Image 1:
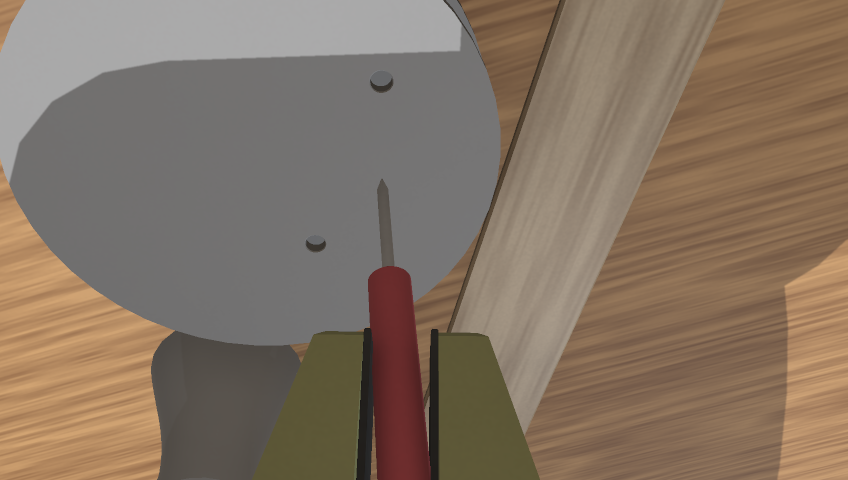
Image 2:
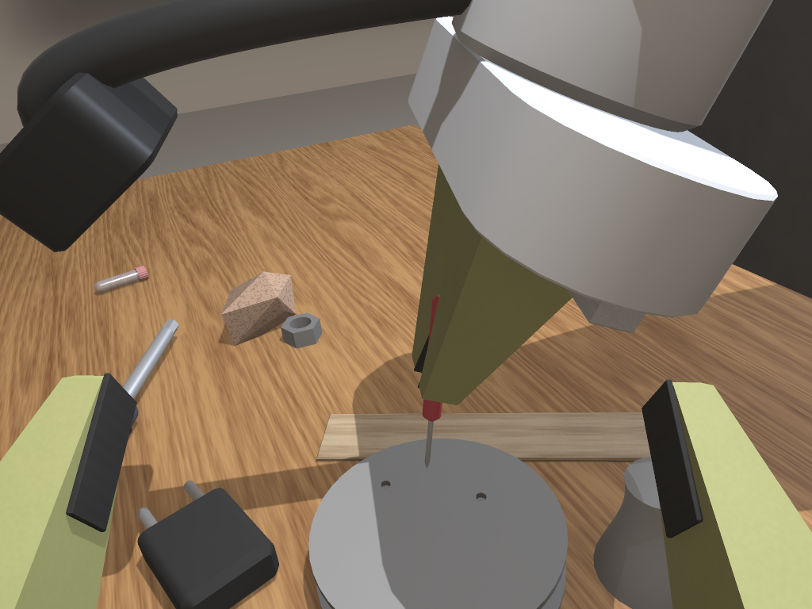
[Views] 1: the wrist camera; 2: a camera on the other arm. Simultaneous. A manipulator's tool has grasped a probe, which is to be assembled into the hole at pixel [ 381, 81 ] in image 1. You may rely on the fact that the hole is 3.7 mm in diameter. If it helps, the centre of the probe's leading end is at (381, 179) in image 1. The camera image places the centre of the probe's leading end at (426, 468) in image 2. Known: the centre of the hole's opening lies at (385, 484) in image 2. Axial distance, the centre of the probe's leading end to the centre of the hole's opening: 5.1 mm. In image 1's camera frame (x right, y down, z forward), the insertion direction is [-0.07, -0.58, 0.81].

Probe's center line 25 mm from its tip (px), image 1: (389, 286)
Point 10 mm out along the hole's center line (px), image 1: (383, 108)
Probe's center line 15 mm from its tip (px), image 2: (429, 435)
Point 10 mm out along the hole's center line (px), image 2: (382, 464)
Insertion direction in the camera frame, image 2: [0.09, 0.87, 0.49]
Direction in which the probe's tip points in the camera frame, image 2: [-0.06, 0.89, 0.46]
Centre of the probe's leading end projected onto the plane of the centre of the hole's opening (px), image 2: (427, 478)
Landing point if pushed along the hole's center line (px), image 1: (381, 164)
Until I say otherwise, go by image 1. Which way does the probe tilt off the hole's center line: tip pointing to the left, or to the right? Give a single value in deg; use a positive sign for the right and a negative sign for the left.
-1
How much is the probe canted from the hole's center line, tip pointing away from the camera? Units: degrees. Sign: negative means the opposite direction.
-8
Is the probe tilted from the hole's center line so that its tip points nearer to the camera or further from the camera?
Nearer
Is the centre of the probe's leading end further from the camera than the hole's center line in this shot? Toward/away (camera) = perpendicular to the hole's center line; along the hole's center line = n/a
Yes
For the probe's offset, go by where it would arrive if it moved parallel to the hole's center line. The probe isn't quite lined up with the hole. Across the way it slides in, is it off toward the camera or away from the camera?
away
